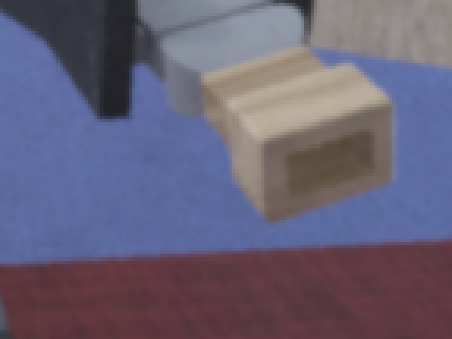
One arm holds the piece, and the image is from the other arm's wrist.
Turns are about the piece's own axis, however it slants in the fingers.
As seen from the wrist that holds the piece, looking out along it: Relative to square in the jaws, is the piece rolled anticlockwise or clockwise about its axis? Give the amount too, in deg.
clockwise, 11°
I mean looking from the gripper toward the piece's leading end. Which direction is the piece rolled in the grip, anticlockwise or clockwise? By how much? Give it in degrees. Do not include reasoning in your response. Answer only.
clockwise, 11°
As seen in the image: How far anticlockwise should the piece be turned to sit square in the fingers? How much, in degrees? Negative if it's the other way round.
-11
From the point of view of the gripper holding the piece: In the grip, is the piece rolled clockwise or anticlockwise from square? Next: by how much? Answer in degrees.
clockwise, 11°
